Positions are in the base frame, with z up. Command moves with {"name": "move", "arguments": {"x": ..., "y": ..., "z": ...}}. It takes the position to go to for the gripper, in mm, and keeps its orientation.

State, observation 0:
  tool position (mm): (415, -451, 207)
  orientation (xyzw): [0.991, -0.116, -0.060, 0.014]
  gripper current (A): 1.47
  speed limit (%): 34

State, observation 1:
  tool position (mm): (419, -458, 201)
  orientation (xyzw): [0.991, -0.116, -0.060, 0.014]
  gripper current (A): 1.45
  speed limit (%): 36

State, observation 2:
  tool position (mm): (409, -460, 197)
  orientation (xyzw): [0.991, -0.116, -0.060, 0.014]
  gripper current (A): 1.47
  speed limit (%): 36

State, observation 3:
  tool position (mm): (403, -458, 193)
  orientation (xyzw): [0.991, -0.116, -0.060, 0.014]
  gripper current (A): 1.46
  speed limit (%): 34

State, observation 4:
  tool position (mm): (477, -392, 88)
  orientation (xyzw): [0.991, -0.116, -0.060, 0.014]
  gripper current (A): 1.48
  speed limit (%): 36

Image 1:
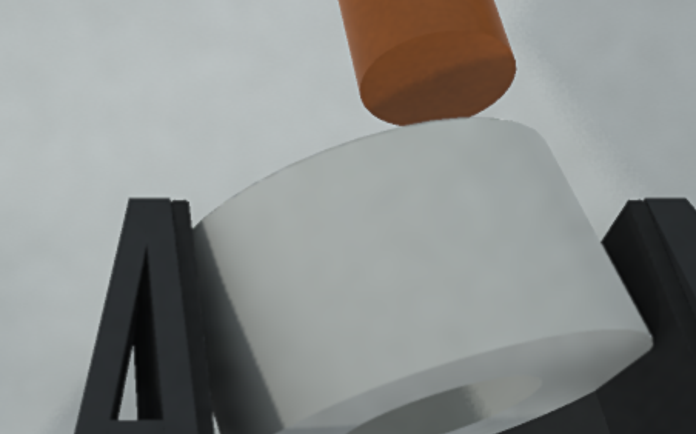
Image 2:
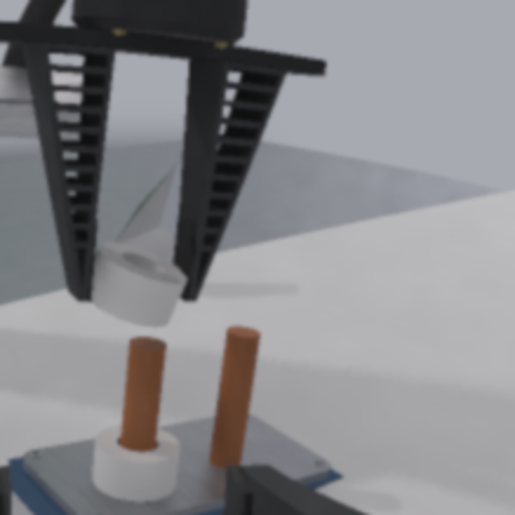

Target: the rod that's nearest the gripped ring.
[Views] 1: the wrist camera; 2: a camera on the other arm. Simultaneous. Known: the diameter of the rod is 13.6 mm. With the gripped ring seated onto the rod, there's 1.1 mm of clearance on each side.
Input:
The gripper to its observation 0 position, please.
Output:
{"name": "move", "arguments": {"x": 415, "y": -451, "z": 207}}
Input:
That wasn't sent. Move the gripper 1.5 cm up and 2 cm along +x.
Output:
{"name": "move", "arguments": {"x": 497, "y": -392, "z": 103}}
